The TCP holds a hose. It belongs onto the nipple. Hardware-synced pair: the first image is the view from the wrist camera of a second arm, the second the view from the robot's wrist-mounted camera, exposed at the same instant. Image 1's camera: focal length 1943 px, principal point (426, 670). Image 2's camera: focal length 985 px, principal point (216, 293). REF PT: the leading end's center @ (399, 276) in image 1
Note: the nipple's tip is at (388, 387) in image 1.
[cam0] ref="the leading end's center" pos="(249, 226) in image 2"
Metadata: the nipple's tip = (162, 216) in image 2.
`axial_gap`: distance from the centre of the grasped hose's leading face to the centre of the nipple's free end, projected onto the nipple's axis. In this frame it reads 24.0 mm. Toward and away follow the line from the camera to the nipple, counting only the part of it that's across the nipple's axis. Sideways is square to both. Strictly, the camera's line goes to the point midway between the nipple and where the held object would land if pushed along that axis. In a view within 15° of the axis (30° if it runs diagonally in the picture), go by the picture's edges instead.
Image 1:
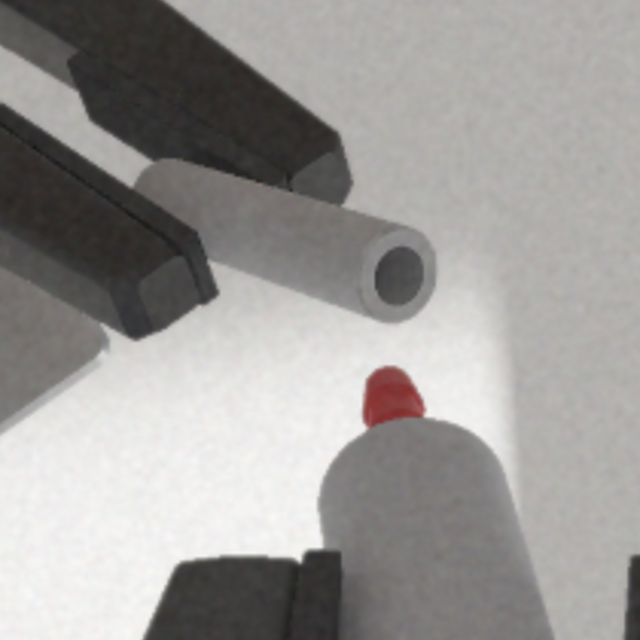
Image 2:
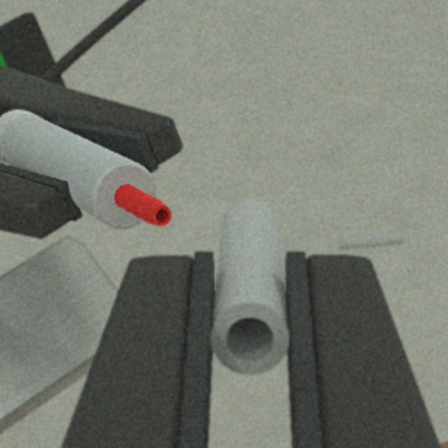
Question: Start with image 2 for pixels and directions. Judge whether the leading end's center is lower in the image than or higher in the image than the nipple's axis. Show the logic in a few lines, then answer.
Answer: Leading end at (249, 226), nipple at (162, 216)
Gap along the axis ≈ 24.0 mm
Pushed straight on, it lands at (172, 189)
Its miss has a component of 28.4 px up in the image
Scale that way ≈ 6.44 px/mm
Offset = 28.4 / 6.44 = 4.4 mm
Final answer: higher

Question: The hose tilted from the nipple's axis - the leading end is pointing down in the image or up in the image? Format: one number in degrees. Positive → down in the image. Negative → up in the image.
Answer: -16

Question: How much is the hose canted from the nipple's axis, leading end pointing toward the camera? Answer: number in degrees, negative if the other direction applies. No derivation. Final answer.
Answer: -26
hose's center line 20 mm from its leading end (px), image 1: (270, 234)
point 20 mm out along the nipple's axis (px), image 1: (361, 263)
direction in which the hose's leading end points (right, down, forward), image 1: [0.56, 0.33, -0.76]
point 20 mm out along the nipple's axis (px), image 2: (223, 249)
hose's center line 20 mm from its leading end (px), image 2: (249, 275)
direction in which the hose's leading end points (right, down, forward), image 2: [0.03, -0.35, 0.94]
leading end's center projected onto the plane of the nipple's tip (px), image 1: (436, 424)

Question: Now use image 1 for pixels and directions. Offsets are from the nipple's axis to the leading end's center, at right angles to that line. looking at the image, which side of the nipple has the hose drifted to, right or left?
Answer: right

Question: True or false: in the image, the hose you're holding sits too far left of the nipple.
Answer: False
